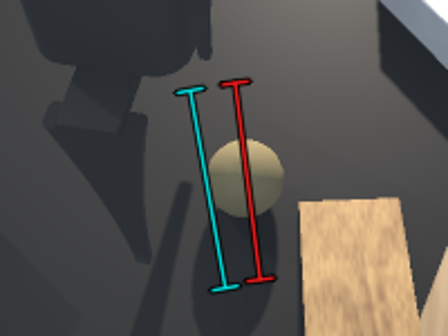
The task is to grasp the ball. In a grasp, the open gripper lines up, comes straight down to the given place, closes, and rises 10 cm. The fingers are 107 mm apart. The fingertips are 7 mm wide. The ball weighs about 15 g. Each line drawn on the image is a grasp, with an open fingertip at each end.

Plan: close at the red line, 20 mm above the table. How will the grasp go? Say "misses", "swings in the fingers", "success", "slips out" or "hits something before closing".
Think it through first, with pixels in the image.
Open fingertips: (235, 83) and (260, 279)
Way in: clear.
The fingers overlap it by 16 mm from their tips.
Width at the pads: 35 mm
Once gripped, the pads press on it about 10° from head-on.
Weight: about 15 g
Center of mass: (245, 178), 1 mm horizontally from the middle of where it's gripped
The pads can hold that.
Answer: success
